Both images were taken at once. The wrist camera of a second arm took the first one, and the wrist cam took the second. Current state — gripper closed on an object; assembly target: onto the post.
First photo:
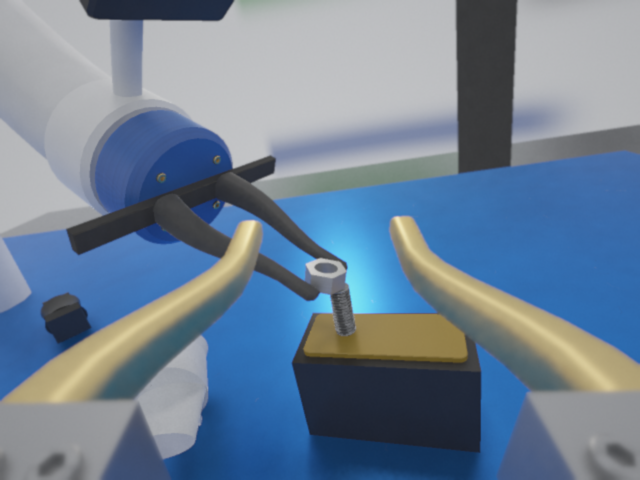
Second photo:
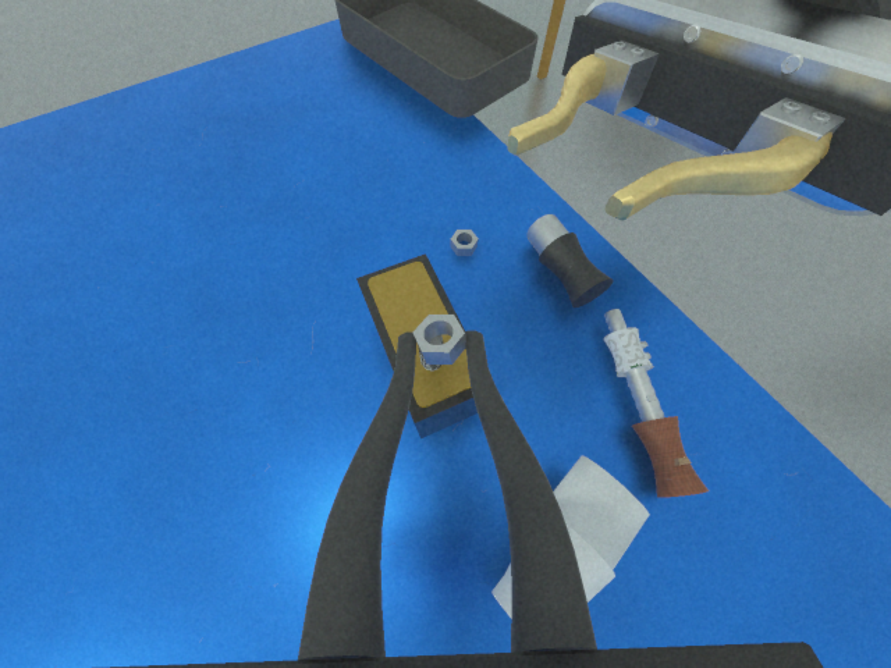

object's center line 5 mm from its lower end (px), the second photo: (439, 338)
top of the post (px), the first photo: (338, 286)
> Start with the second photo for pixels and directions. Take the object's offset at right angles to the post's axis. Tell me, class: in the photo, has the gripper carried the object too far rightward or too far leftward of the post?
It has carried it too far rightward.
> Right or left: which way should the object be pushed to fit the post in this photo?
It should be pushed to the left.
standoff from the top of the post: 2.7 mm
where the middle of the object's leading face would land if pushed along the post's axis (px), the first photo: (325, 289)
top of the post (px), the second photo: (430, 338)
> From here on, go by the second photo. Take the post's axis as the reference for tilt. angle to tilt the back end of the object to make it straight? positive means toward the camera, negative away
+12°
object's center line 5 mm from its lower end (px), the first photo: (325, 274)
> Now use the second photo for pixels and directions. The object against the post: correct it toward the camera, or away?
away
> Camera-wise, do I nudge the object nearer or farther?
farther
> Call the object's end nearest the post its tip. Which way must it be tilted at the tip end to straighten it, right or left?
left
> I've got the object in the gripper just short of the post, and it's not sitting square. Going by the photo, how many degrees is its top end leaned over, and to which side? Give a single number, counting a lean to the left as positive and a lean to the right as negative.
8°
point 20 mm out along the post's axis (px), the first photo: (331, 246)
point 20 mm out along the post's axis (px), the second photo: (427, 314)
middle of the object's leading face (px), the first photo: (324, 284)
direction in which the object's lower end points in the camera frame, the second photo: [0.15, 0.57, 0.81]
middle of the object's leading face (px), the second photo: (442, 346)
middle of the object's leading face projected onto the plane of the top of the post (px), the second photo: (442, 348)
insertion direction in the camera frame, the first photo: [0.16, 0.91, 0.39]
